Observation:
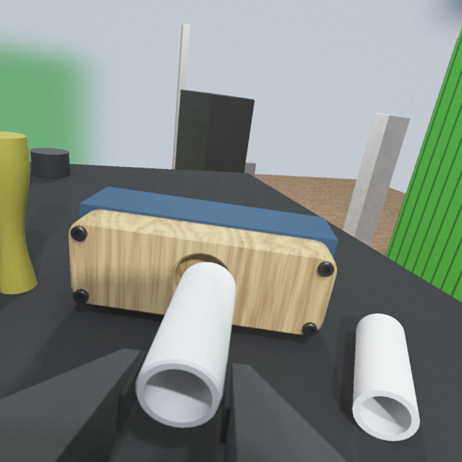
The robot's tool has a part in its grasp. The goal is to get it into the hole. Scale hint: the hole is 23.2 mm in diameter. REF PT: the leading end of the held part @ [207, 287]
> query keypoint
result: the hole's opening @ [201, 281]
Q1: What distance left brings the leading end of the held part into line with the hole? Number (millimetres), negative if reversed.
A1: +3.2
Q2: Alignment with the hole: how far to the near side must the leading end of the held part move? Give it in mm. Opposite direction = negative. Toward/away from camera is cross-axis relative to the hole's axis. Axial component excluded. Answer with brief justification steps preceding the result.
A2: Tip at [207, 287], hole at [201, 281]
Gap along the axis ≈ 19.0 mm
Pushed straight in, it lands at [213, 263]
Its miss has a component of 20.0 px to the near side
Scale that way ≈ 2.15 px/mm
Offset = 20.0 / 2.15 = 9.3 mm
Final answer: -9.3
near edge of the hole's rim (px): [207, 256]
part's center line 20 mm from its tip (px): [198, 321]
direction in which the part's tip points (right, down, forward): [0.08, -0.35, 0.93]
